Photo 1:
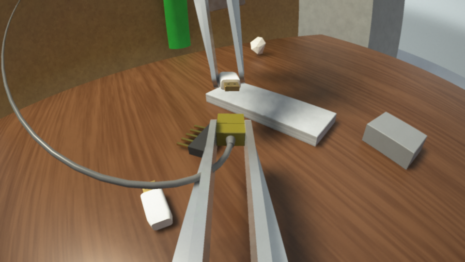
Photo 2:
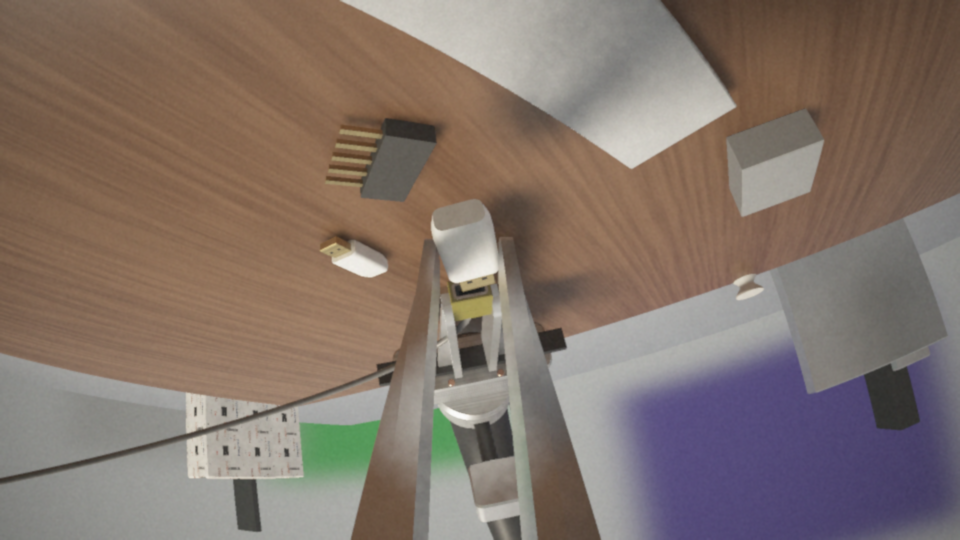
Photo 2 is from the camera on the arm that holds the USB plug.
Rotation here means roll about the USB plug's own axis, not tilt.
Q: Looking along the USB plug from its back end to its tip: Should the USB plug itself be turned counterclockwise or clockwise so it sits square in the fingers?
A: Clockwise

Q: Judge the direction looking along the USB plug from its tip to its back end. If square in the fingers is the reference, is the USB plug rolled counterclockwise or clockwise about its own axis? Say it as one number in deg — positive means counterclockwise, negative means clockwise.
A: -11

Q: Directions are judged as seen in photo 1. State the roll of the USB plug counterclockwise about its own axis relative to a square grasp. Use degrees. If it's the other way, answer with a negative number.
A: -11
